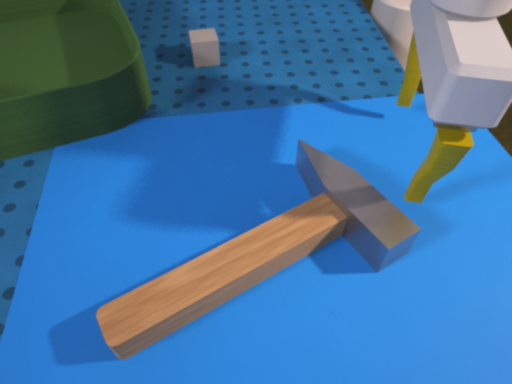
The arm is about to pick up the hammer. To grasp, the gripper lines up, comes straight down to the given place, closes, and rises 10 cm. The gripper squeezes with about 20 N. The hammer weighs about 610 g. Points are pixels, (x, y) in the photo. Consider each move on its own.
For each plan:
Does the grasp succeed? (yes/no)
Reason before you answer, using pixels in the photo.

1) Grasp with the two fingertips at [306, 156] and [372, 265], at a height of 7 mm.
Way in: a finger hits the hammer at [389, 246].
Answer: no

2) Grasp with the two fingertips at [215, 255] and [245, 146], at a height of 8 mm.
Way in: a finger hits the hammer at [220, 253].
Answer: no
